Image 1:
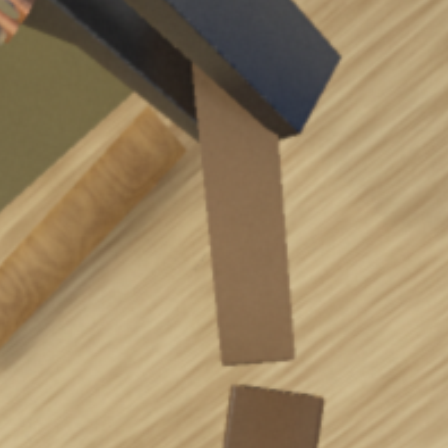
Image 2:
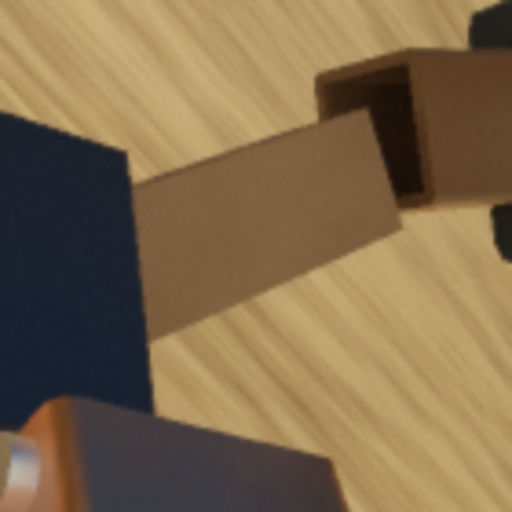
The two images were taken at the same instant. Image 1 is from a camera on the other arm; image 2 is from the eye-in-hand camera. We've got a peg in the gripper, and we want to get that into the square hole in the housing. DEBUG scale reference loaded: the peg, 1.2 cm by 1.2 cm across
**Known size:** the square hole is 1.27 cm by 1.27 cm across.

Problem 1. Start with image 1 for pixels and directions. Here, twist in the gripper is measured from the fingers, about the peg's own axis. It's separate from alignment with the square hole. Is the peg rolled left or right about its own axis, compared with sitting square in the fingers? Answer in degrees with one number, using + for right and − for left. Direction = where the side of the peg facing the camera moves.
-27.4
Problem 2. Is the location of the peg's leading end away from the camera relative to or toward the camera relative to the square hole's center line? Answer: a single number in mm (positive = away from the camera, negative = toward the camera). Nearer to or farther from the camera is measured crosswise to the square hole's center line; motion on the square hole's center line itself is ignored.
0
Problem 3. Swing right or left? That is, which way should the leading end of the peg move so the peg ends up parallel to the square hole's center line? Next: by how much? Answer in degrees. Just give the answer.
left, 12.8 deg
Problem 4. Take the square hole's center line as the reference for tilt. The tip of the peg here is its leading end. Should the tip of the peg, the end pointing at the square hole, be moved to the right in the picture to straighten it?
No
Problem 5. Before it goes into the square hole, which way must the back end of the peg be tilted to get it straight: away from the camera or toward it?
The back end must be tilted 4.0° away from the camera.
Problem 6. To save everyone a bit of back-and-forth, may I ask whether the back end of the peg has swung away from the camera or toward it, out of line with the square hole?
Toward
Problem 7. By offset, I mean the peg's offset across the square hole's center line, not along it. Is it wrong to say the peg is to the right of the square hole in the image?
Yes
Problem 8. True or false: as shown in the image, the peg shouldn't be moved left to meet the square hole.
True
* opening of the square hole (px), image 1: (278, 390)
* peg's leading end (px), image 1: (258, 361)
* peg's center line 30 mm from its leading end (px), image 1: (242, 172)
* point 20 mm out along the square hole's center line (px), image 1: (294, 270)
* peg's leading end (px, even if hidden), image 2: (344, 178)
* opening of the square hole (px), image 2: (371, 136)
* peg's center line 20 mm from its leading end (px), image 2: (197, 236)
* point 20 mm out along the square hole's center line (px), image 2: (212, 143)
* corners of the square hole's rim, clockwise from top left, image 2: (322, 84), (407, 61), (424, 192), (337, 207)
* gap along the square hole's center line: 4 mm
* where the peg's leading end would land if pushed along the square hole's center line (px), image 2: (376, 175)
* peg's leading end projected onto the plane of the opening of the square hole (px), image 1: (255, 387)
